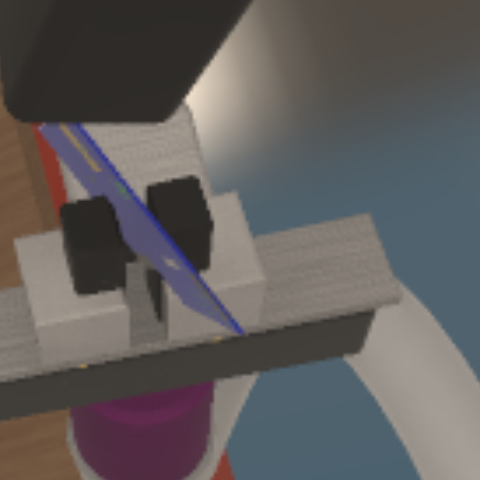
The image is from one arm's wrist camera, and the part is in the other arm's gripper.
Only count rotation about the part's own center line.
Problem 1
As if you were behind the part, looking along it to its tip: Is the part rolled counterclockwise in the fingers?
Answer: no
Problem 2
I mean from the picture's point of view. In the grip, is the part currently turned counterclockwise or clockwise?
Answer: counterclockwise
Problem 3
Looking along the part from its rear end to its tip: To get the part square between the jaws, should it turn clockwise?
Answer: no
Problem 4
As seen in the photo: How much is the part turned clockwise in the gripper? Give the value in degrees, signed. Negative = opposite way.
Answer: -24
